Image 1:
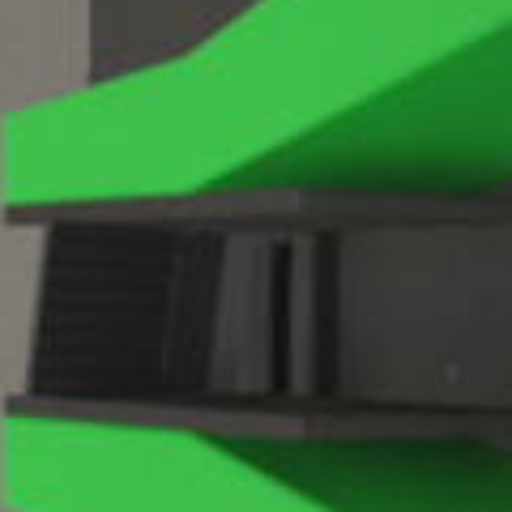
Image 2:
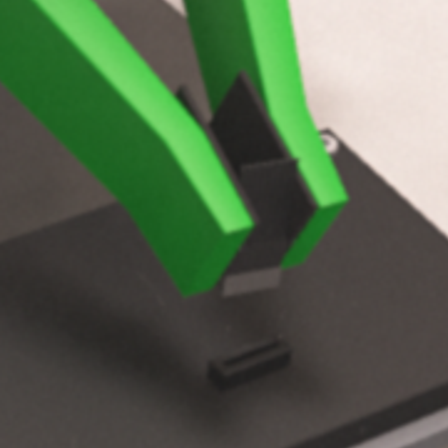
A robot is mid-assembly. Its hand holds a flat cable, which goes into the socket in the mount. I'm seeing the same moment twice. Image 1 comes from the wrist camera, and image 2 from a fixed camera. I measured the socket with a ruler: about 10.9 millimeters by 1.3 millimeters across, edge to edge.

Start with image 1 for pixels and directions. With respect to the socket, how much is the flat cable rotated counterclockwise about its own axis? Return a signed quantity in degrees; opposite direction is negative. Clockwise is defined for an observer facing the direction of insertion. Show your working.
Across its tip, its midline runs from (231, 392) to (250, 237)
Matched to the socket, that would run from (242, 393) to (239, 236)
So it's rolled about 9° clockwise
=> -9
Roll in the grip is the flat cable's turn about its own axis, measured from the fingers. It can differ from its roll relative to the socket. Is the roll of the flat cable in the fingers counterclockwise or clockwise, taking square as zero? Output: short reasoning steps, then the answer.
Across its tip, its midline runs from (231, 392) to (250, 237)
Square in the fingers, that would run from (241, 393) to (240, 236)
So it's rolled about 8° clockwise
=> Clockwise
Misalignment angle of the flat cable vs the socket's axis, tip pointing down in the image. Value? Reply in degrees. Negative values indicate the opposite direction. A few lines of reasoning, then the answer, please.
Tip at (241, 315)
20 mm back along its center line: (82, 309)
If it were straight, that would be at (76, 286)
The difference has a component of 20.9 px down in the image
At about 16.74 px/mm, that's 20.9 / 16.74 = 1.2 mm
Its back end leans asin(1.2 / 20) = 3° that way, so its tip points up in the image
=> -3
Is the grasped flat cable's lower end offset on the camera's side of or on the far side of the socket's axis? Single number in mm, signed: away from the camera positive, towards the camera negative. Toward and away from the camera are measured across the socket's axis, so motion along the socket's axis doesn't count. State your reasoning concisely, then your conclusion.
Image 1: tip at (241, 315), socket at (280, 320)
Image 2: tip at (249, 290), socket at (250, 352)
Let g be the gap along the axis, d the offset away from image 1's camera, and s the offset downward in image 1
s ≈ 0.1 mm
In image 1 it looks 2.5 mm out along the axis: 0.47 g + 0.88 d = 2.5
In image 2 it looks 10.2 mm out along the axis: 0.76 g - 0.56 d + 0.32 s = 10.2
Solving: g = 11.1 mm, d = -3.1 mm
=> -3.1
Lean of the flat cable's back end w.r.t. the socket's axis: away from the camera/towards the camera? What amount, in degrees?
Towards, 2°
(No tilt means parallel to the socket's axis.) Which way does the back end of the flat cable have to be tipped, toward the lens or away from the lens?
Away from the lens
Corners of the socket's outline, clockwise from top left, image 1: (272, 244), (289, 243), (288, 398), (270, 398)
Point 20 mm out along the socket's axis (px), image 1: (130, 295)
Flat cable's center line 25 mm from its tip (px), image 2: (270, 163)
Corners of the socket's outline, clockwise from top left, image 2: (221, 360), (274, 340), (279, 344), (226, 365)
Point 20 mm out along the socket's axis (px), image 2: (261, 259)
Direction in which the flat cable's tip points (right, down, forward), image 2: [-0.10, 0.74, 0.67]
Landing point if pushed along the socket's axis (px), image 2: (243, 341)
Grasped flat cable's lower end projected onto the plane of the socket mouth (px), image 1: (320, 328)
